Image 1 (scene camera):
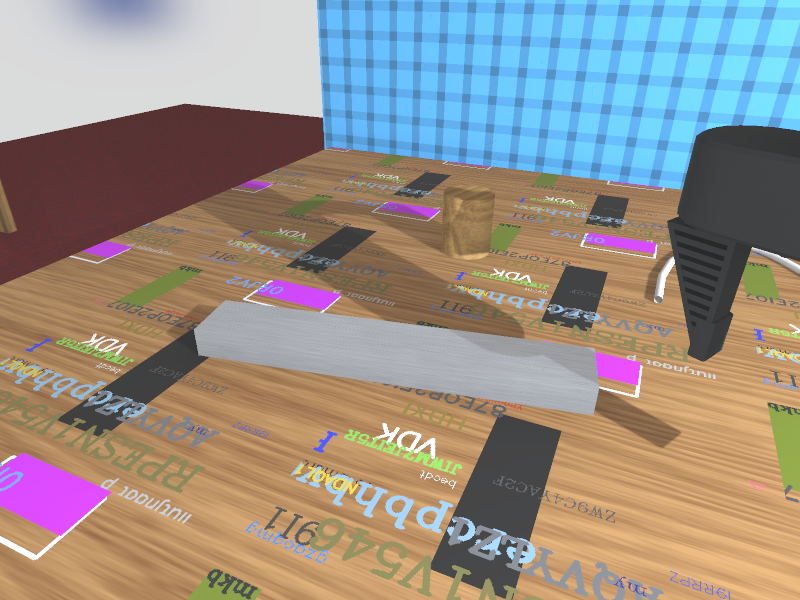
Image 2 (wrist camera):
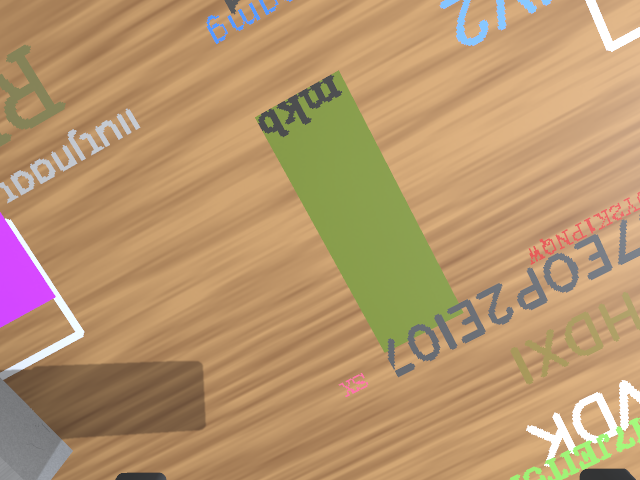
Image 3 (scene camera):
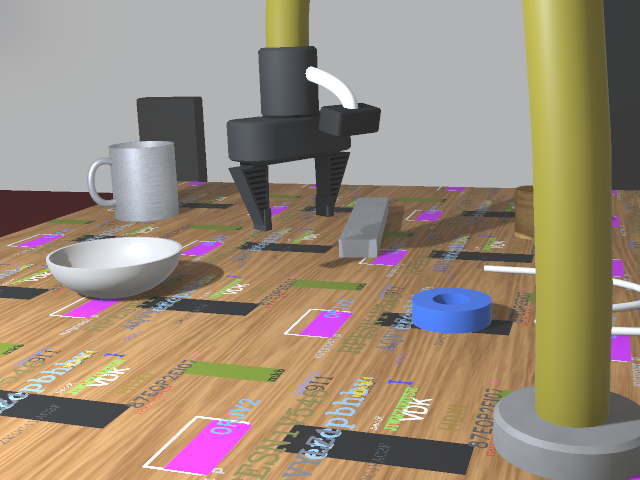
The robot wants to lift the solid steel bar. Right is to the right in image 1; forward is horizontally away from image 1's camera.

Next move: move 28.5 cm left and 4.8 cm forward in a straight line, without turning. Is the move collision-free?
Yes
